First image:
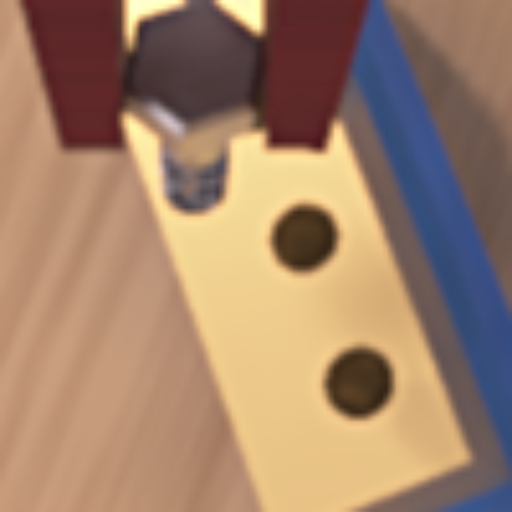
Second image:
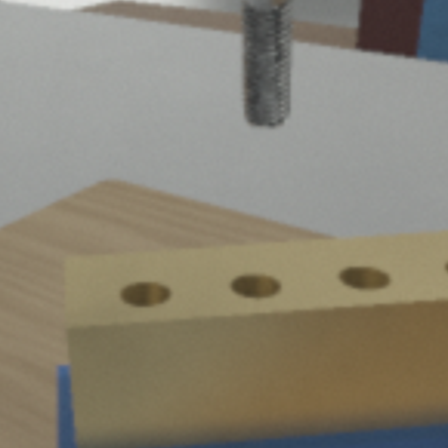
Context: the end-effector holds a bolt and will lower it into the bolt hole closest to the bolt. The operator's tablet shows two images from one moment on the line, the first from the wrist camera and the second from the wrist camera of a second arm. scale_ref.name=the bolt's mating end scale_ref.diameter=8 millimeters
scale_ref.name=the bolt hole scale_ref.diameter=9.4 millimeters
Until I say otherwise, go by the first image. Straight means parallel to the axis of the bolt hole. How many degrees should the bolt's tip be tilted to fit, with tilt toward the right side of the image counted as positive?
20.1°

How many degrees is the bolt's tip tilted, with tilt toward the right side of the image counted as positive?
-20.1°
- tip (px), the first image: (194, 183)
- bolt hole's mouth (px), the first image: (304, 238)
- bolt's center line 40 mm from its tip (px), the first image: (194, 80)
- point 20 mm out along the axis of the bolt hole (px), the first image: (255, 204)
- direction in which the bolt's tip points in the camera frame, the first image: [0.02, 0.12, 0.99]
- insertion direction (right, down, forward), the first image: [0.36, 0.11, 0.93]
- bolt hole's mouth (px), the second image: (255, 285)
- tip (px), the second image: (266, 115)
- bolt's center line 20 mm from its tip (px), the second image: (267, 8)
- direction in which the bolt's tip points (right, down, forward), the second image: [0.12, 0.65, 0.75]
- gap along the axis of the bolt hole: 31.1 mm
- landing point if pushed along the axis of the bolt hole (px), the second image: (259, 276)
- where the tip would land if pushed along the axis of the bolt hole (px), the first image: (277, 238)
